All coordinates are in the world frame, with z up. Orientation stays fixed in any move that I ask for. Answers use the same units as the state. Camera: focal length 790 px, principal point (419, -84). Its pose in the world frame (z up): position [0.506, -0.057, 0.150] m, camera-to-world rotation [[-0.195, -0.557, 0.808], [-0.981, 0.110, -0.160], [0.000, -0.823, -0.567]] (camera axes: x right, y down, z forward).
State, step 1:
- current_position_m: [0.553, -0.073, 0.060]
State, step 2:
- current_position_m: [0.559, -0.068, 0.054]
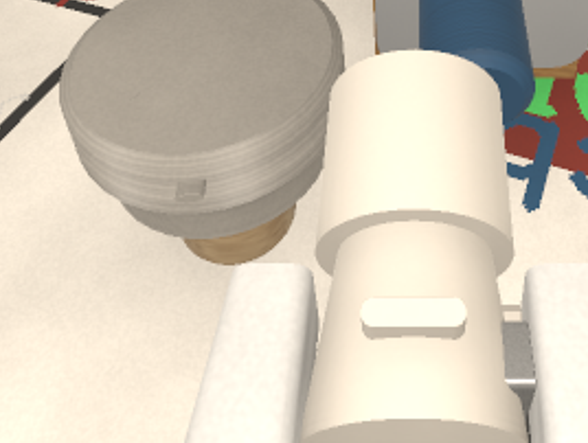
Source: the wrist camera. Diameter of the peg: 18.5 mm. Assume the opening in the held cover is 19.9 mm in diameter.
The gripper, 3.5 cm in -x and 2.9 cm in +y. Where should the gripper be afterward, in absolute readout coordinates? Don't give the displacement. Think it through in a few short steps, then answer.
Now at [0.559, -0.068, 0.054]
Move by [-0.035, 0.029, 0.000]
x: 0.559 - 0.035 = 0.524
y: -0.068 + 0.029 = -0.039
z: 0.054 + 0.000 = 0.054
=> [0.524, -0.039, 0.054]

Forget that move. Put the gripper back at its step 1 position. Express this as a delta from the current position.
[-0.006, -0.005, 0.006]

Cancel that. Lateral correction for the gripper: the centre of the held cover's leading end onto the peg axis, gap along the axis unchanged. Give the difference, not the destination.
[-0.002, -0.010, -0.002]
